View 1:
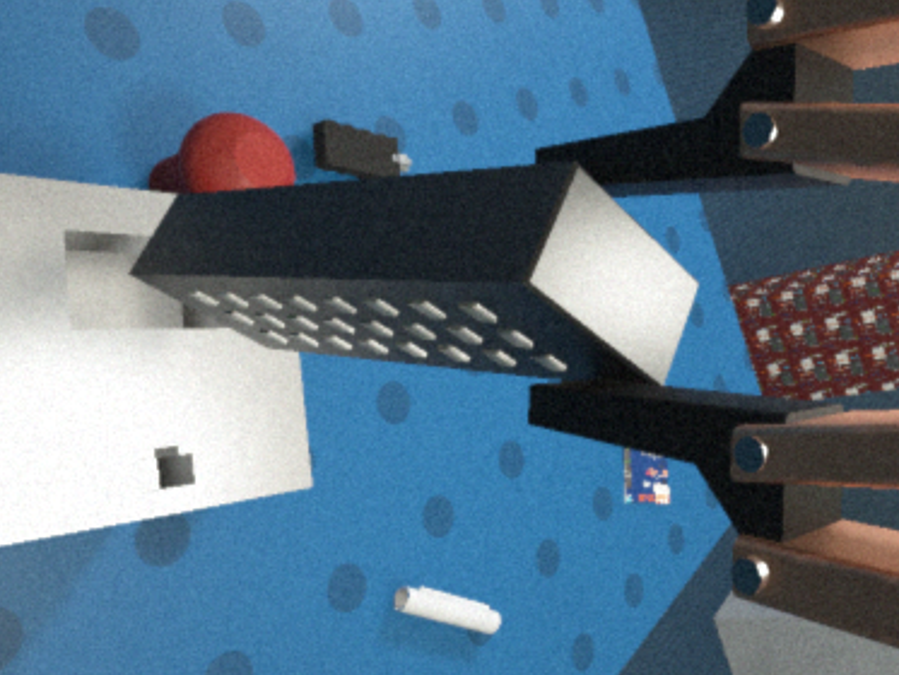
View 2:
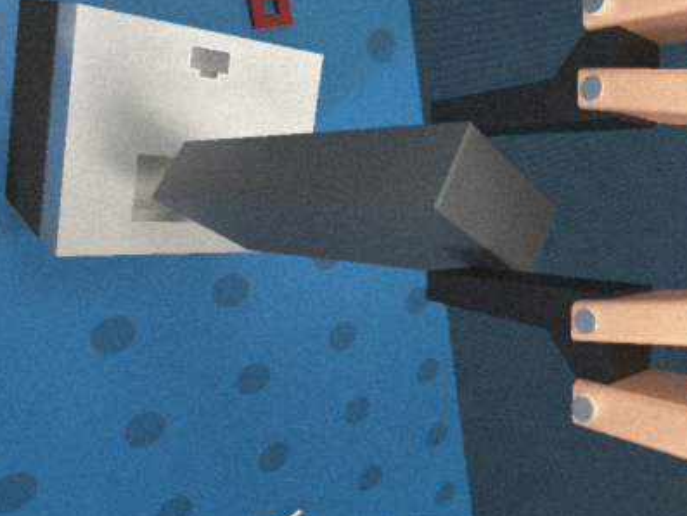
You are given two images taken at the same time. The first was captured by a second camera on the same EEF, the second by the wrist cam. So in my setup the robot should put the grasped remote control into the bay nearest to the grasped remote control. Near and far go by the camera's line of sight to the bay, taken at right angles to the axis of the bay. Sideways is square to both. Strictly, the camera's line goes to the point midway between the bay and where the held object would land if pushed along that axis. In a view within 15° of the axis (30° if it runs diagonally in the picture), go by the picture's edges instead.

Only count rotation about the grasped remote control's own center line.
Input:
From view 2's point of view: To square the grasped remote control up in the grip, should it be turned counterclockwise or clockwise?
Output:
counterclockwise

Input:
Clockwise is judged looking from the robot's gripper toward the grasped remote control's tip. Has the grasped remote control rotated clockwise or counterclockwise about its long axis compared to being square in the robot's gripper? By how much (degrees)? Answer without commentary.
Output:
28 degrees clockwise

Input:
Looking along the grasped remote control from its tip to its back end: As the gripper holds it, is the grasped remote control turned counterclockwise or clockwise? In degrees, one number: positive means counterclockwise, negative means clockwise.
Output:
28
